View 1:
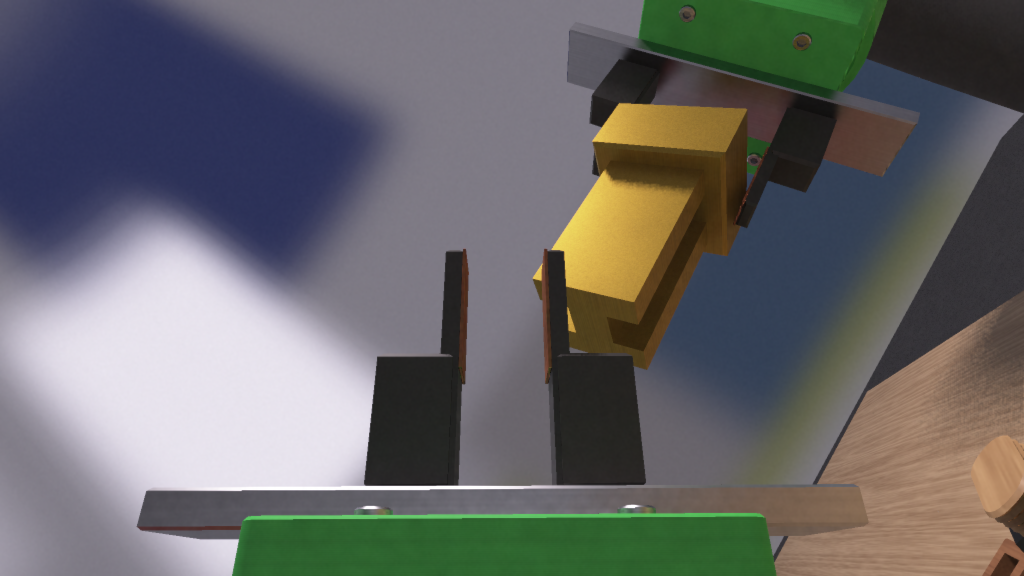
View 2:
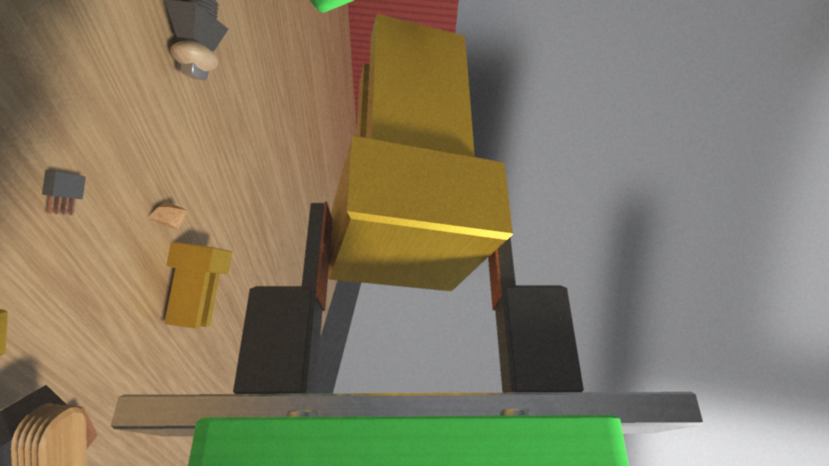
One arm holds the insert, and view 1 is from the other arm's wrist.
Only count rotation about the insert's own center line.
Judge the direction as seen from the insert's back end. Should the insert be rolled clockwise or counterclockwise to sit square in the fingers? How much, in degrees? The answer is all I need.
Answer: counterclockwise, 16°

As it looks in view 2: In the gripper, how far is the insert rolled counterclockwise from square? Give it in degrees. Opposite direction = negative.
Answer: -16

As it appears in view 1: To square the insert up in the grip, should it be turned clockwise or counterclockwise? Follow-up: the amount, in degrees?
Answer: clockwise, 16°

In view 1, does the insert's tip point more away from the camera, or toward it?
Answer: toward
